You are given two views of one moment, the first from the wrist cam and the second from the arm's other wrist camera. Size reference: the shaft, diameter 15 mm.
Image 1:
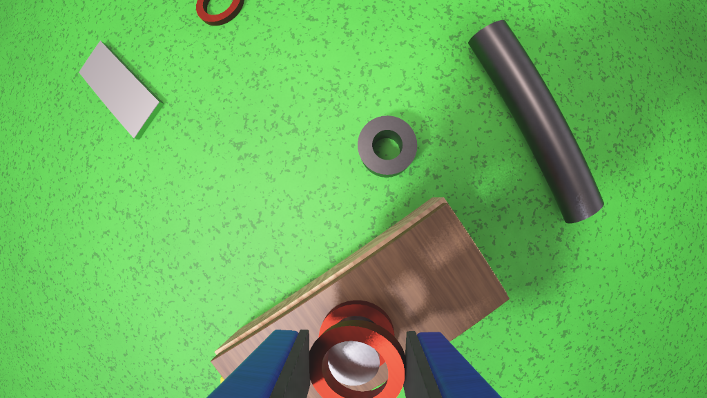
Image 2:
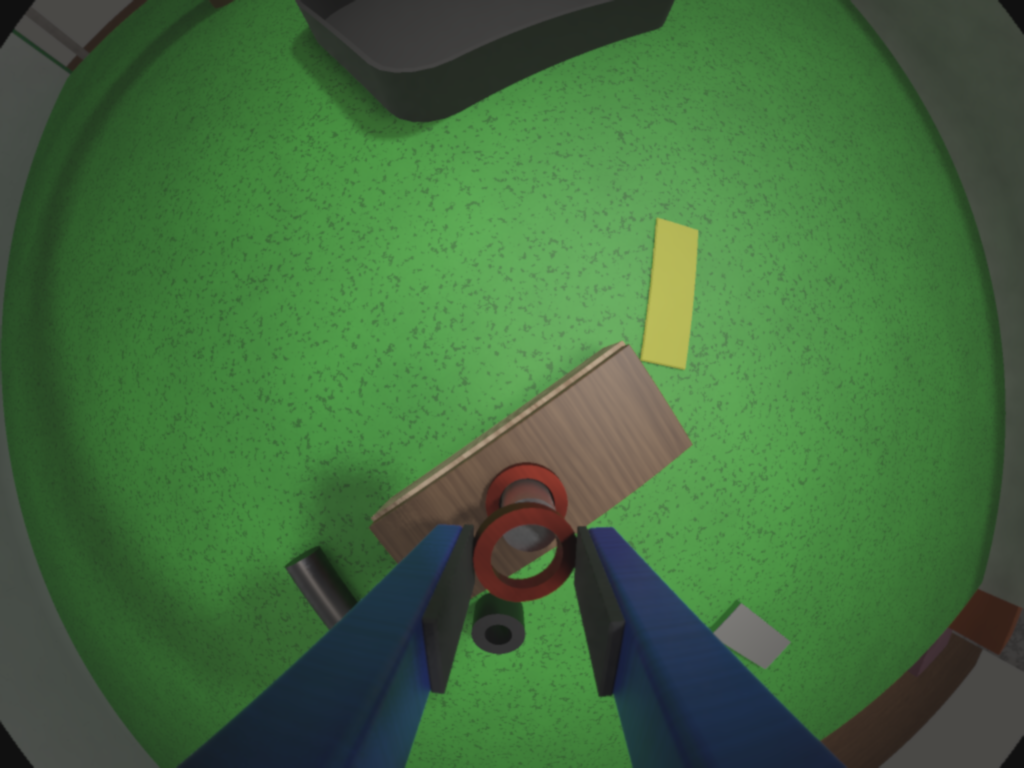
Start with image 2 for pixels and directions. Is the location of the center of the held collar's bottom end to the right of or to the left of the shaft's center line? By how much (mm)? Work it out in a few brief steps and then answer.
Leading end at [522, 548], shaft at [530, 525]
Gap along the axis ≈ 7.0 mm
Pushed straight on, it lands at [521, 537]
Its miss has a component of 10.0 px to the left
Scale that way ≈ 3.91 px/mm
Offset = 10.0 / 3.91 = 2.6 mm
Final answer: Left, 2.6 mm

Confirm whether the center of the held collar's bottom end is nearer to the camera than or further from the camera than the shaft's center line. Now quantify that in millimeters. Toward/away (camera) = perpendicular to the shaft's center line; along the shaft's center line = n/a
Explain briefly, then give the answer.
Image 2: leading end at [522, 548], shaft at [530, 525]
Image 1: leading end at [359, 363], shaft at [352, 362]
Let g be the gap along the axis, d the offset away from image 2's camera, and s the offset to the right in image 2
s ≈ -2.6 mm
In image 2 it looks 5.3 mm out along the axis: 0.37 g + 0.93 d + 0.03 s = 5.3
In image 1 it looks -0.1 mm out along the axis: 0.45 g - 0.86 d + 0.24 s = -0.1
Solving: g = 6.9 mm, d = 3.0 mm
Final answer: Further, 3.0 mm

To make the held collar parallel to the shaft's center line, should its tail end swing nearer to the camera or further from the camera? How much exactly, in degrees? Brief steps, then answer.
Leading end at [522, 548]
10 mm back along its center line: [532, 567]
If it were straight, that would be at [524, 567]
The difference has a component of 1.2 px further from the camera
At about 3.96 px/mm, that's 1.2 / 3.96 = 0.3 mm
Its tail end leans asin(0.3 / 10) = 2° that way, so its leading end points nearer to the camera
Final answer: Nearer, 2°

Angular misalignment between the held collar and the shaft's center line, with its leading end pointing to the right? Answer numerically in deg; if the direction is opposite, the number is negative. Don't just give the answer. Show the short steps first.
Leading end at [522, 548]
10 mm back along its center line: [532, 567]
If it were straight, that would be at [524, 567]
The difference has a component of 8.1 px to the right
At about 4.65 px/mm, that's 8.1 / 4.65 = 1.7 mm
Its tail end leans asin(1.7 / 10) = 10° that way, so its leading end points to the left
Final answer: -10
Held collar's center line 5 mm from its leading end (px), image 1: [354, 371]
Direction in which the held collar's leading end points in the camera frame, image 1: [0.26, 0.01, 0.97]
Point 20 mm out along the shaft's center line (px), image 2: [536, 560]
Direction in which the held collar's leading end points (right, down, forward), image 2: [-0.20, -0.01, 0.98]
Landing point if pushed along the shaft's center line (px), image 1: [360, 352]
